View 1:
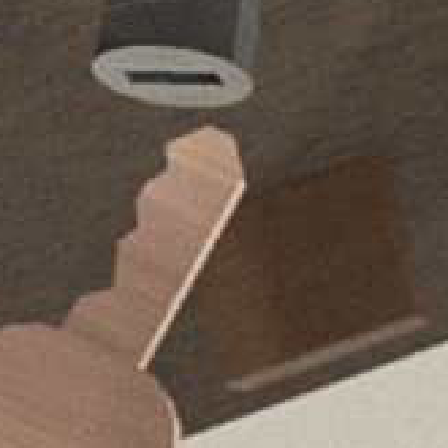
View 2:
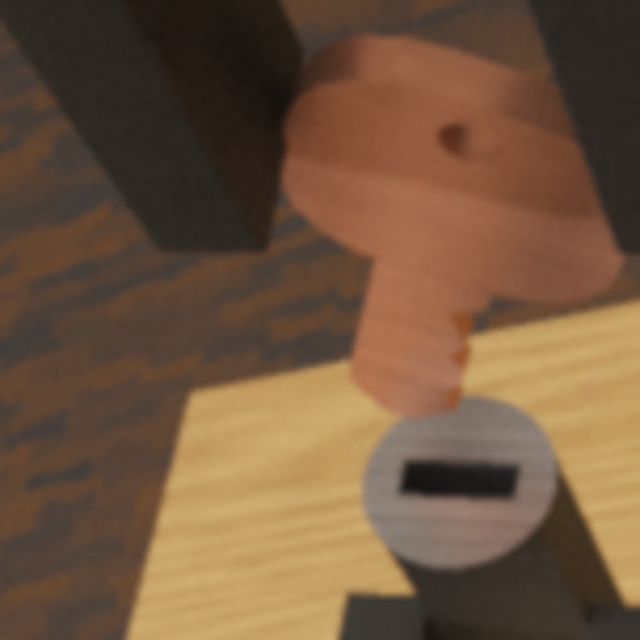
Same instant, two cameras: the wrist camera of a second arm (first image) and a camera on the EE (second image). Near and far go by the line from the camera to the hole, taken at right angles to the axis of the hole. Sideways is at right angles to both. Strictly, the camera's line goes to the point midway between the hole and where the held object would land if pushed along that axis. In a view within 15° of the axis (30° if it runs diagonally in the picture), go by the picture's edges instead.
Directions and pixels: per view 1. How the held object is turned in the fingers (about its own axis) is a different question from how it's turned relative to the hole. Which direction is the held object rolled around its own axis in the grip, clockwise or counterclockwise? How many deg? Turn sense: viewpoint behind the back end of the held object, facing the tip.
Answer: clockwise, 8°
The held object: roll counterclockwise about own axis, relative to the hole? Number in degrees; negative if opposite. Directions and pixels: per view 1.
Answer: -5
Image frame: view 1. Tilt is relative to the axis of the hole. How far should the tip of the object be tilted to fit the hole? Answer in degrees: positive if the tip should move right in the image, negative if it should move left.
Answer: -21°
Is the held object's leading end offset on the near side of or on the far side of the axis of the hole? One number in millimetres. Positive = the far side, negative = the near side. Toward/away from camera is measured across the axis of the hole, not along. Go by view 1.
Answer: 2.8
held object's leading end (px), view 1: (222,135)
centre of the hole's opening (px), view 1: (173,77)
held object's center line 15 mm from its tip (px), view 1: (136,287)
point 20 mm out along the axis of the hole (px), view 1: (141,303)
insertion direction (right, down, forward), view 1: [0.03, -0.93, 0.37]
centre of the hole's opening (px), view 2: (459,480)
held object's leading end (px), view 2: (401,401)
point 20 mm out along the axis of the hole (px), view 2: (379,333)
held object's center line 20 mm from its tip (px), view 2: (439,263)
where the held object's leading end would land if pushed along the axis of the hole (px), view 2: (415,426)
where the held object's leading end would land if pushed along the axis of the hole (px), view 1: (227,96)
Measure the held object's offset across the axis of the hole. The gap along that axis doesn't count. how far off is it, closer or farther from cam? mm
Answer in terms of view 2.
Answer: farther, 5.4 mm
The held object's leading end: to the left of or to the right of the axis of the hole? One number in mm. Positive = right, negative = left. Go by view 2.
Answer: -0.8
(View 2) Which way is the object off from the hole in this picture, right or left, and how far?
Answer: Left, 0.8 mm
